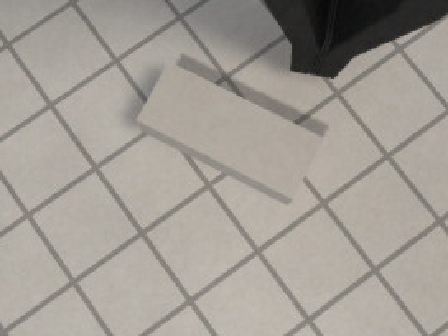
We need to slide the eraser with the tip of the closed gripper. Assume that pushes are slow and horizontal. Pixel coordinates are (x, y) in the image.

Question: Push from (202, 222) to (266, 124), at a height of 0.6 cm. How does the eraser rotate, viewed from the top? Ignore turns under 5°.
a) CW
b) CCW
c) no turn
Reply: b
